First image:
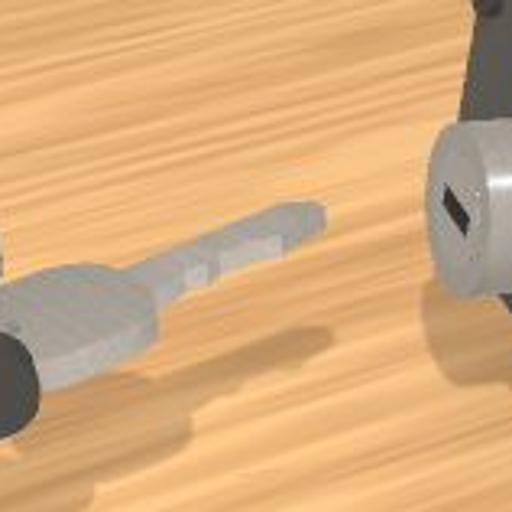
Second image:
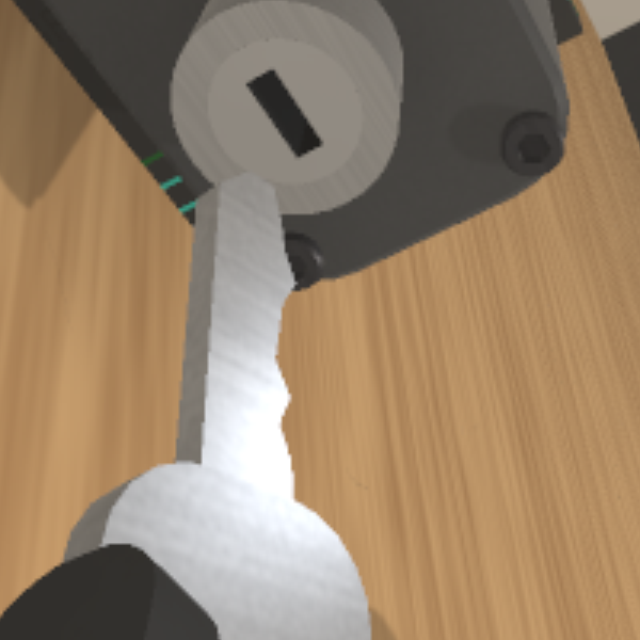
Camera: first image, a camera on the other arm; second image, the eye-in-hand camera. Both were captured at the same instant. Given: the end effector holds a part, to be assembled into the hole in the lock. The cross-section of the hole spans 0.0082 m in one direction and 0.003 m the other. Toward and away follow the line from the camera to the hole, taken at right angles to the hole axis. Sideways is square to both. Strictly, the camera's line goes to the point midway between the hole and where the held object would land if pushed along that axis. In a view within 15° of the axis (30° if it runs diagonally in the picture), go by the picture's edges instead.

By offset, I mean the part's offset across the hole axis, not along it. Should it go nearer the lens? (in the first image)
Yes

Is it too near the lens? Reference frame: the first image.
No

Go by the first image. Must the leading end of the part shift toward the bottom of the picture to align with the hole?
Yes

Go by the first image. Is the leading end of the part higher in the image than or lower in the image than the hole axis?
Higher

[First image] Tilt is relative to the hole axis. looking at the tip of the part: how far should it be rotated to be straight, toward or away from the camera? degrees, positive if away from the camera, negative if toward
-14°

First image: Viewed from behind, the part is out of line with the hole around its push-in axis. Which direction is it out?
Counterclockwise

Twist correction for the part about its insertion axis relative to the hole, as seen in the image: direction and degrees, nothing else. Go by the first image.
clockwise 11°

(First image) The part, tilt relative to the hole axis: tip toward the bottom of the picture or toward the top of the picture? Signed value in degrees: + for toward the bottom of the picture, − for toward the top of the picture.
-16

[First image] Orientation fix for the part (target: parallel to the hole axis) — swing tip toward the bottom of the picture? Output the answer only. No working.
Yes
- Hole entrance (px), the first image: (456, 210)
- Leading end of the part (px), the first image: (319, 213)
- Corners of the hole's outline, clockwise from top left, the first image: (446, 182), (470, 217), (466, 239), (442, 204)
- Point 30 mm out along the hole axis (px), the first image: (212, 231)
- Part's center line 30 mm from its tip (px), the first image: (104, 304)
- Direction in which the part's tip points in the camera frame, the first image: [0.86, -0.39, 0.32]
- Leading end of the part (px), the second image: (250, 186)
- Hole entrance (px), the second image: (285, 114)
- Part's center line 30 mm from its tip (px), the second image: (233, 550)
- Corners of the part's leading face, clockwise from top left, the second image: (227, 187), (250, 170), (273, 186), (250, 202)
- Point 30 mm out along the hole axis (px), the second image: (231, 300)
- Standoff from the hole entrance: 16 mm
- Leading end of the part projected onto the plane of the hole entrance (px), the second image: (278, 99)
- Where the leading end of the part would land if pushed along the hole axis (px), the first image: (452, 202)

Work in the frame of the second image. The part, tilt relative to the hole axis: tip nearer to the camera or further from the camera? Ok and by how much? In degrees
Nearer, 18°

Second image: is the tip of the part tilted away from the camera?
no

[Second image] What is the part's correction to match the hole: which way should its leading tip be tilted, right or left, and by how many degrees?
Right, 11 degrees

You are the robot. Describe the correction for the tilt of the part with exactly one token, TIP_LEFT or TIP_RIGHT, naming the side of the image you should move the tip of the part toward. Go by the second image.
TIP_RIGHT
